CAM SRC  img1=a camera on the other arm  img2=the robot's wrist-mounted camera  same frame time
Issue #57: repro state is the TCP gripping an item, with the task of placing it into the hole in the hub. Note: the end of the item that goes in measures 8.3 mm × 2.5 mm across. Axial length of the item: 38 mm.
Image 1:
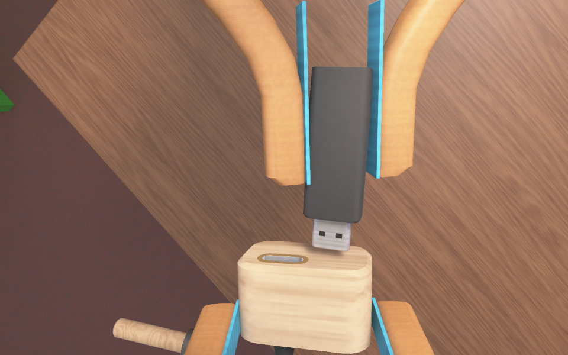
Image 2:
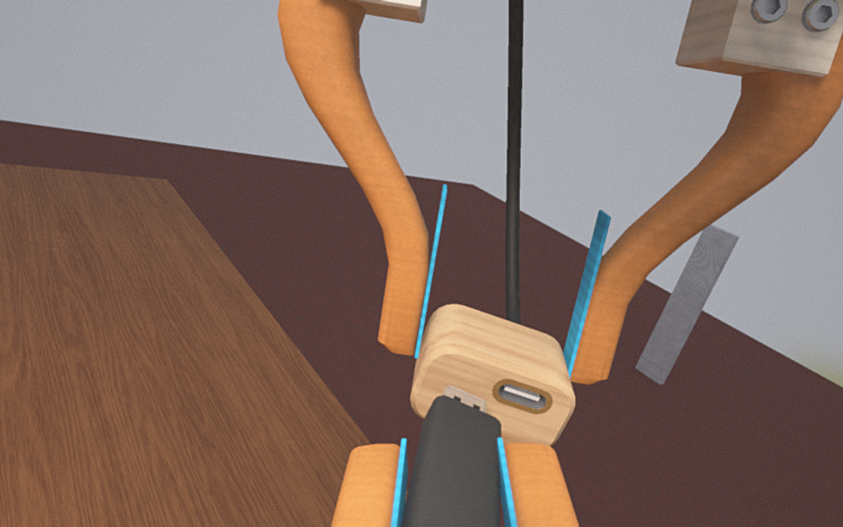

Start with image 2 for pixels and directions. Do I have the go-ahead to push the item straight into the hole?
Not yet. Tilt the item's rear end 3.3 deg to the right, pivoting on its tip. Twist it 3.8 deg anticlockwise, as seen from its rear end. Move the item 10.2 mm to the right and 2.0 mm further from the camera. Then guide it straight in.
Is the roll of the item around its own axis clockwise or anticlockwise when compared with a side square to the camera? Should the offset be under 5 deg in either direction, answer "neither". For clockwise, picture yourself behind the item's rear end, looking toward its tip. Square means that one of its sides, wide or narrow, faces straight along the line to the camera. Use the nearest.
Clockwise
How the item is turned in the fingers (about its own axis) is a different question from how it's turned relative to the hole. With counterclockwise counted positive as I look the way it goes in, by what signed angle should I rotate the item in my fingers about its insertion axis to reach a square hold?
24.9°
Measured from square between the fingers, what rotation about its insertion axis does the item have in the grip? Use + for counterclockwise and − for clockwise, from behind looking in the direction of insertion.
-24.9°
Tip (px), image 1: (330, 247)
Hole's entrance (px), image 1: (282, 258)
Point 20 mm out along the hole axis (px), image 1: (281, 168)
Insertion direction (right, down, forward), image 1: [0.01, 0.99, 0.15]
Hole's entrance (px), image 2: (522, 396)
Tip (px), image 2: (465, 397)
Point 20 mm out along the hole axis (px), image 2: (533, 476)
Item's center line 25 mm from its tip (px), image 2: (453, 500)
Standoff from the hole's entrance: 2.3 mm
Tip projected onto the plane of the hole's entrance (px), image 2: (465, 389)
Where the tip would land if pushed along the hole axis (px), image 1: (330, 257)
